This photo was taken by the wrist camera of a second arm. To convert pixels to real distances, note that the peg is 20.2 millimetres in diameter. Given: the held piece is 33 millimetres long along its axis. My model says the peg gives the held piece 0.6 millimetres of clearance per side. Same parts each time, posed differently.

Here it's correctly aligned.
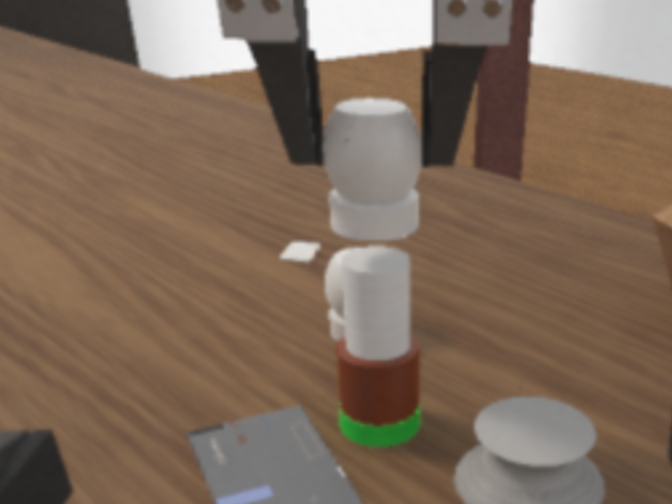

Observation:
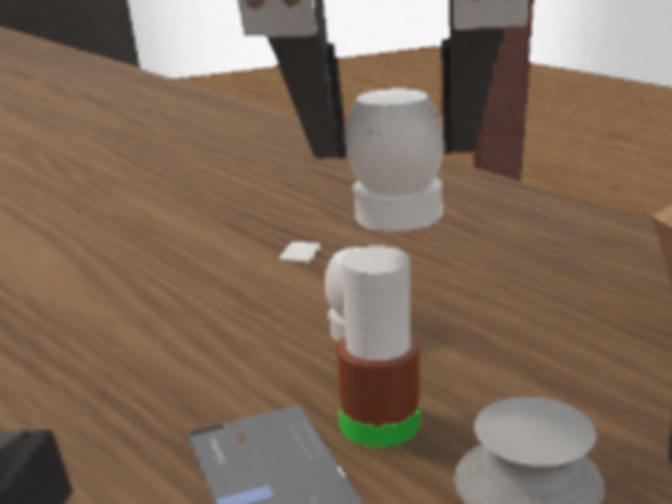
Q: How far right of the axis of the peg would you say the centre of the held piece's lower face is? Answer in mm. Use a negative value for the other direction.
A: 7.2
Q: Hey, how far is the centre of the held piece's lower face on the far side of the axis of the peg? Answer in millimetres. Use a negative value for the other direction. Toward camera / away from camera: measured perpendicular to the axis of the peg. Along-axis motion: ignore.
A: 2.3
